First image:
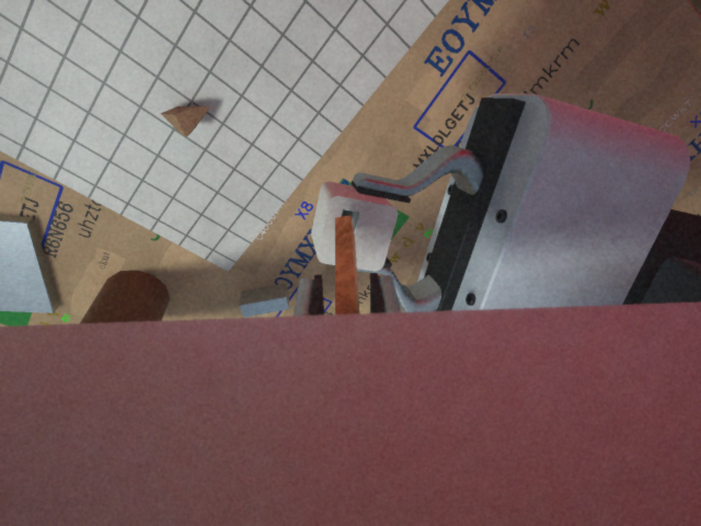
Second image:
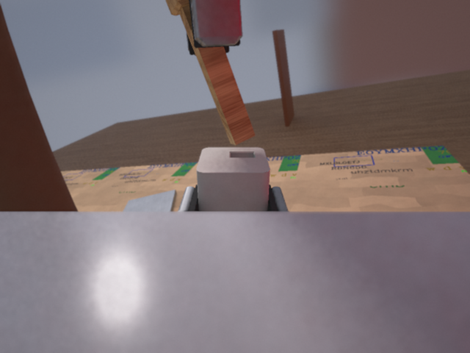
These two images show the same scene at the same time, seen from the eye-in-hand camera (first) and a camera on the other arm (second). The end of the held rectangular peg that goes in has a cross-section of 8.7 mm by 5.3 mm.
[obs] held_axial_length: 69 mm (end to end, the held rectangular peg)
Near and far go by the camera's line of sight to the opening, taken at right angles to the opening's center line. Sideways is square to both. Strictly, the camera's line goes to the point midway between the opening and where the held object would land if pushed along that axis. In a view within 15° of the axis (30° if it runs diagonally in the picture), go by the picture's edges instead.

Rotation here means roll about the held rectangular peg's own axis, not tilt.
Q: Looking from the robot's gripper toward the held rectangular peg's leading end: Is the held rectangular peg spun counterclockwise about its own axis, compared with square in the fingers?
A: yes

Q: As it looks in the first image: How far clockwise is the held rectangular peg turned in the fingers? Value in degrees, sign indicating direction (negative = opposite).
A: -7

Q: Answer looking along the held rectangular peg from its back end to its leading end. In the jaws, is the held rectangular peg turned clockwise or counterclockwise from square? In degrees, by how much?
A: counterclockwise, 7 degrees
